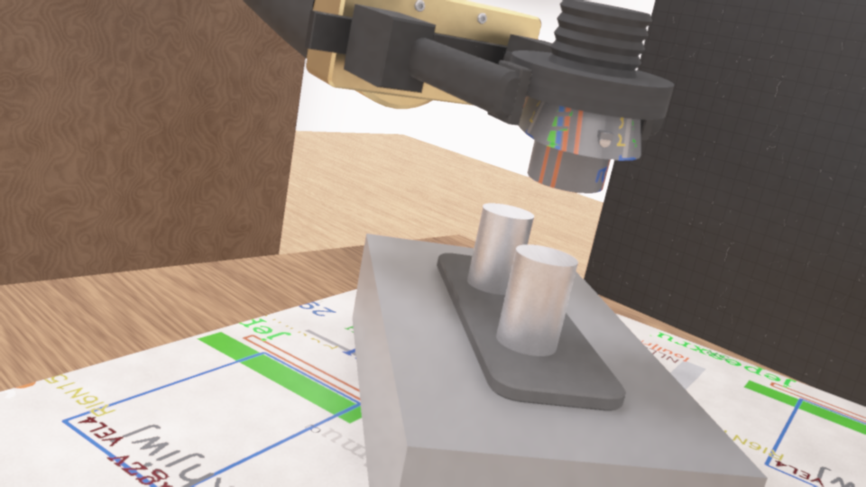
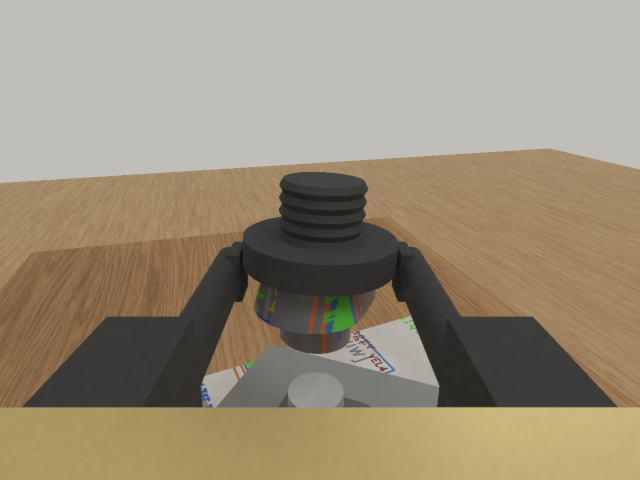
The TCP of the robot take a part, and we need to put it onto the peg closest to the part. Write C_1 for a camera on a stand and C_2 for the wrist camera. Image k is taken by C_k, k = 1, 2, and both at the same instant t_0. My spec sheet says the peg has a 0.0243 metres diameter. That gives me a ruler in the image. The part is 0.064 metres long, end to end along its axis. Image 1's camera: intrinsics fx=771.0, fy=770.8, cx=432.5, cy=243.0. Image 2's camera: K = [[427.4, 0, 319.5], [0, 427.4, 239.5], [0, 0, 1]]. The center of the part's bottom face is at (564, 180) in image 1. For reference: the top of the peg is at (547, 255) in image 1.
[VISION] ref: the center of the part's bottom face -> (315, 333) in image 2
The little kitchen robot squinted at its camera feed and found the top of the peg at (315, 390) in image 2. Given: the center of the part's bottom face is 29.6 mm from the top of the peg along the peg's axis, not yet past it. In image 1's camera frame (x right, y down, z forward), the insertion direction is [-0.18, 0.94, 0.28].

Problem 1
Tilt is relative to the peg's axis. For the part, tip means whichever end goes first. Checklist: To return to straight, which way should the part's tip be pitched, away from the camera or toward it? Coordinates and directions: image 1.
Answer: The tip should be pitched 5° toward the camera.
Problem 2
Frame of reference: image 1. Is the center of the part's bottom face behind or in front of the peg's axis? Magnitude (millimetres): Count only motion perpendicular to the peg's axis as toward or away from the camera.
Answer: Behind, 0.1 mm
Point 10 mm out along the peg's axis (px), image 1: (552, 230)
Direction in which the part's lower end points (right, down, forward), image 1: [-0.17, 0.92, 0.35]
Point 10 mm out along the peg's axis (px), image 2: (315, 372)
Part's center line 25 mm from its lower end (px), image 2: (318, 277)
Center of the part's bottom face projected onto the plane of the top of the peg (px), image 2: (315, 391)
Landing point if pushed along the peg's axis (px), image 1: (546, 255)
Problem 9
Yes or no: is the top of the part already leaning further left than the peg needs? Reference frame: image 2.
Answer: no
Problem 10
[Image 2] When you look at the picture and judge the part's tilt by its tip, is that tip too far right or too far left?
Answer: The tip is too far left.
